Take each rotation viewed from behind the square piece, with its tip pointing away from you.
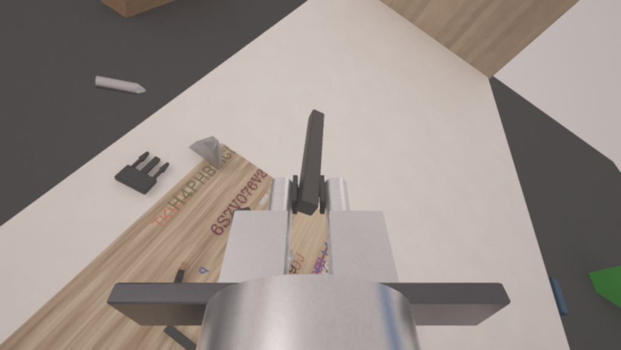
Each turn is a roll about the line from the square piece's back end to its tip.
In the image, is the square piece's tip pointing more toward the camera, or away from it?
away
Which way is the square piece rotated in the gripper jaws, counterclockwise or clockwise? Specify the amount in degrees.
25° clockwise
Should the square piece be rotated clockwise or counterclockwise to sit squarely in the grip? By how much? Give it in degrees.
25° counterclockwise
